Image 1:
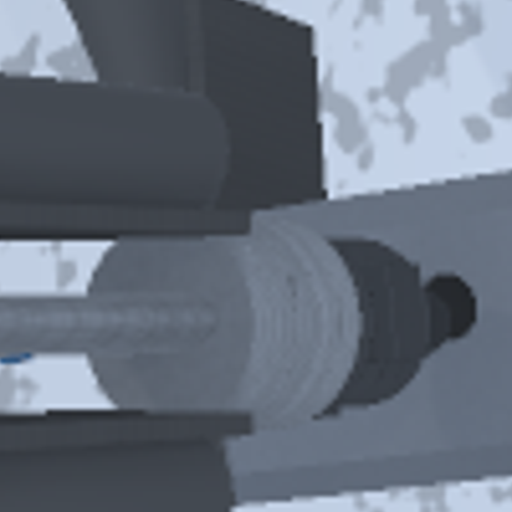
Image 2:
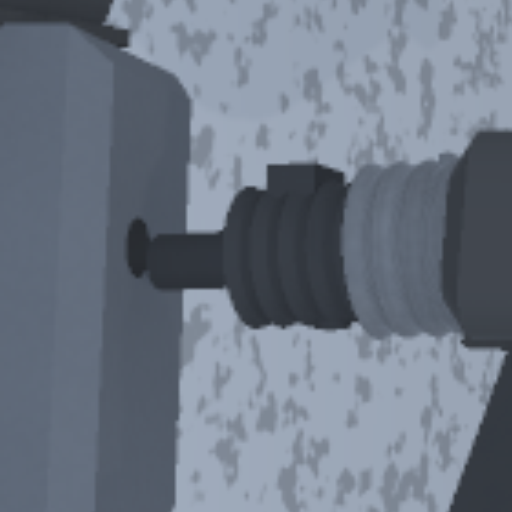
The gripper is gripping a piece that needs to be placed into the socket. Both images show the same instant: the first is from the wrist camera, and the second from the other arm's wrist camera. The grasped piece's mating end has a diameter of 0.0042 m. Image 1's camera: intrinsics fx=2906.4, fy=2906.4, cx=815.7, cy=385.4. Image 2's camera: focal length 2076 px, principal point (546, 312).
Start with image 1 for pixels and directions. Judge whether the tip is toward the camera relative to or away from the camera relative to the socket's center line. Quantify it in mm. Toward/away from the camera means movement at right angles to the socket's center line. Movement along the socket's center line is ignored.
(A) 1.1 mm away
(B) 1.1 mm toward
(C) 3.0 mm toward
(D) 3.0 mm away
A
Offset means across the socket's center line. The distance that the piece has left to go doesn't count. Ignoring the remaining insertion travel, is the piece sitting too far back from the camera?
Yes.
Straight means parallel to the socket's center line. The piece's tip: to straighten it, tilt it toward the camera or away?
Toward, by 3°.
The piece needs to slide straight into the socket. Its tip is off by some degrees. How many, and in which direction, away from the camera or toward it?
3 degrees, away from the camera.
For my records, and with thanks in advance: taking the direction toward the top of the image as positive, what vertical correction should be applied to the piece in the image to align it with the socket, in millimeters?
+0.7 mm
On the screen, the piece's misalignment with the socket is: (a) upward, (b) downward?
(b) downward
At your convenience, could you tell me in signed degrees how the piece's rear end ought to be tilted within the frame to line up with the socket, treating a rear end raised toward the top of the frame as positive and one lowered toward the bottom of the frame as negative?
-6°
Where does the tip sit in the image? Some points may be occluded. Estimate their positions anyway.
(424, 322)
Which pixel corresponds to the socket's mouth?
(448, 306)
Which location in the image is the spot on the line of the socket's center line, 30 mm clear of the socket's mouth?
(154, 363)
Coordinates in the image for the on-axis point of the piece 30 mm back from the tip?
(139, 324)
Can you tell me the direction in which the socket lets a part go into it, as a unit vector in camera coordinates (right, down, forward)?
[0.44, -0.13, 0.89]
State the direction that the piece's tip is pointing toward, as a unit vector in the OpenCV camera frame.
[0.41, -0.02, 0.91]
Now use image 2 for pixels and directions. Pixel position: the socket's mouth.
(138, 247)
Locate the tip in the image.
(159, 262)
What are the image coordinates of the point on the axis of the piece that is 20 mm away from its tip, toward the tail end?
(410, 249)
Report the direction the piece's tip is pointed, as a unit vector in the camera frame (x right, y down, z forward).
[-0.95, 0.04, 0.30]
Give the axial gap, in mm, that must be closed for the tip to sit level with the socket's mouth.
1.4 mm
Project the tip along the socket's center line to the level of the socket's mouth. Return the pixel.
(141, 262)
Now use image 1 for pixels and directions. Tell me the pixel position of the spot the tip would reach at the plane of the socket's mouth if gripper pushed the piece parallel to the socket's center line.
(436, 319)
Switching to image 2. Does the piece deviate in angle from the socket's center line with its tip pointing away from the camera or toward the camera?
away
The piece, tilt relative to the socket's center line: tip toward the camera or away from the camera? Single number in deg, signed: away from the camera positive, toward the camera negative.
6
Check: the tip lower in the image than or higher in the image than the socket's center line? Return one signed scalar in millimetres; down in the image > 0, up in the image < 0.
1.1
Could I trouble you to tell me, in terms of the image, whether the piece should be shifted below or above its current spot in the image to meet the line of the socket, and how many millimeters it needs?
Above, 1.1 mm
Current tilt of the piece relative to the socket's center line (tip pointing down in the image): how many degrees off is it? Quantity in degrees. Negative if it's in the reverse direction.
3
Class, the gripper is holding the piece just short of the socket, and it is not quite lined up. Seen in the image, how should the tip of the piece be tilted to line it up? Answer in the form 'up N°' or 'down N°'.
up 3°
